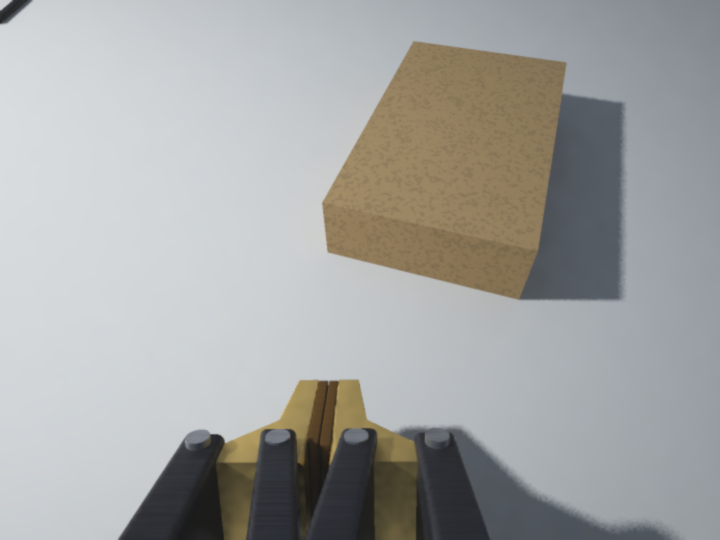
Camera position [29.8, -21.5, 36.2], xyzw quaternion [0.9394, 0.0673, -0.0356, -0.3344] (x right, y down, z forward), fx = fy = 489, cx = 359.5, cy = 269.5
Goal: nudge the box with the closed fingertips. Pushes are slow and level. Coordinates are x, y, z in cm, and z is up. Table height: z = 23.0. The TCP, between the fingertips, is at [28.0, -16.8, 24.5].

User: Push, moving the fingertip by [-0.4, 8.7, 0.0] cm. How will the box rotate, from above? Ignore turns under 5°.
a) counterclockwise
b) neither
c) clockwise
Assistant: c

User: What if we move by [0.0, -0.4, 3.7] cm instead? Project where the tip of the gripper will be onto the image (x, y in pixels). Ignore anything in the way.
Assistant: [311, 356]

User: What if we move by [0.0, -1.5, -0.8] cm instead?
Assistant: [320, 486]

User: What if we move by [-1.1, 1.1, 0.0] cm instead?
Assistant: [296, 368]

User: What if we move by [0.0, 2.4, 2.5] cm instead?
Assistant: [341, 278]
